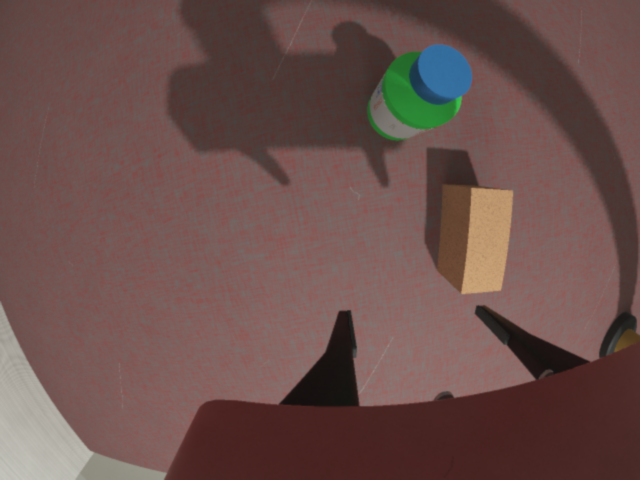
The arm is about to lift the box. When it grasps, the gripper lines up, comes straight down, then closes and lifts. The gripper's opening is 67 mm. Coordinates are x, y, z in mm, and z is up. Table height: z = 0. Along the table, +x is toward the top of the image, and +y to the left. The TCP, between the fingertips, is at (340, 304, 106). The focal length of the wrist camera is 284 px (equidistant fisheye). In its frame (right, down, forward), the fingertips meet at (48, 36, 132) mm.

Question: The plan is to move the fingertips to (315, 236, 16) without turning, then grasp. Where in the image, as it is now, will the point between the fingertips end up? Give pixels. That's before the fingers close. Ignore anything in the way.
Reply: (458, 286)

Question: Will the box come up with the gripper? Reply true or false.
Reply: false
